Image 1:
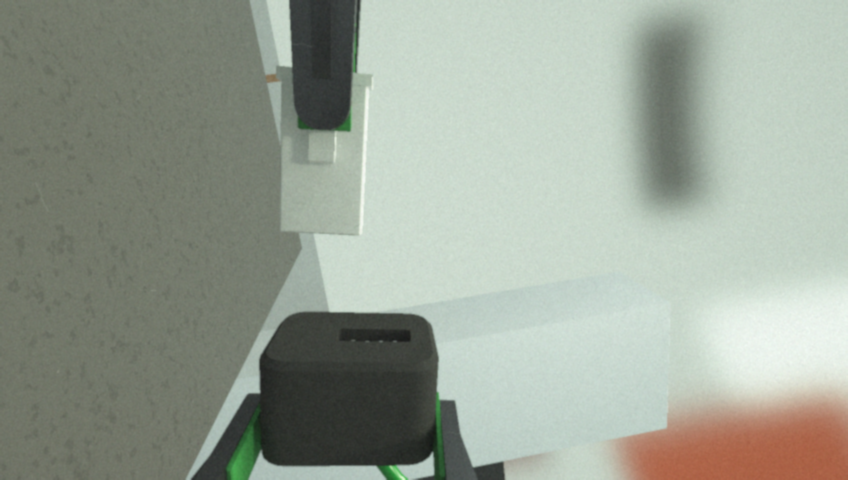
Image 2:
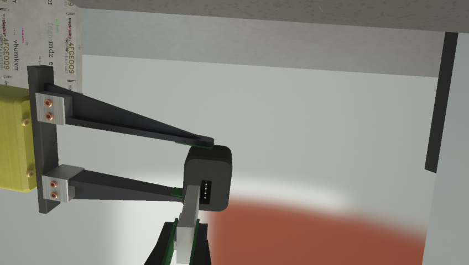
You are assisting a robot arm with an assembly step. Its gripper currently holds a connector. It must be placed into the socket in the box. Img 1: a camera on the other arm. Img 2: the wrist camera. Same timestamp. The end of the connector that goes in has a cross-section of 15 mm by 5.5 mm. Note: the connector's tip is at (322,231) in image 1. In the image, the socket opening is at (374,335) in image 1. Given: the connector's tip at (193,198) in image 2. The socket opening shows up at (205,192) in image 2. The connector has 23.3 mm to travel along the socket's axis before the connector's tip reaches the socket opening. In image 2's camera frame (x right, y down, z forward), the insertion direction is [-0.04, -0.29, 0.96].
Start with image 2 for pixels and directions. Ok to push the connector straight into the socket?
Not yet. Shift the connector 5.6 mm right and 10.0 mm away from the camera. Then guide it straight in.
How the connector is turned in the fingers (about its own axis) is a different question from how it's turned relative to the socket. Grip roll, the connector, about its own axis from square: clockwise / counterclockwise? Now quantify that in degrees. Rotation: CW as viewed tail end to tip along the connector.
0°
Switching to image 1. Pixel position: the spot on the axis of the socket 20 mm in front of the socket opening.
(377,244)
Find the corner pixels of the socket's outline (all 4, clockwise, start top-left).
(338,328), (410,329), (411,342), (335,340)
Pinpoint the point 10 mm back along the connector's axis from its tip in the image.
(323,179)
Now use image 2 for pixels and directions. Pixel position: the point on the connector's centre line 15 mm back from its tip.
(189,220)
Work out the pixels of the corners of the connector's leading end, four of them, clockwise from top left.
(187,184), (199,185), (198,212), (187,212)
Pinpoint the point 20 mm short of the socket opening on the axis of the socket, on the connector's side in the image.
(202,214)
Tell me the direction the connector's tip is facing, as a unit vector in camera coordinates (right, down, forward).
[-0.06, -0.31, 0.95]
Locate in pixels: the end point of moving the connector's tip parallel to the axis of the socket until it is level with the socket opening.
(198,175)
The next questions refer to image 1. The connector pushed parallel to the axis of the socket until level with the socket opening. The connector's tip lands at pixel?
(321,344)
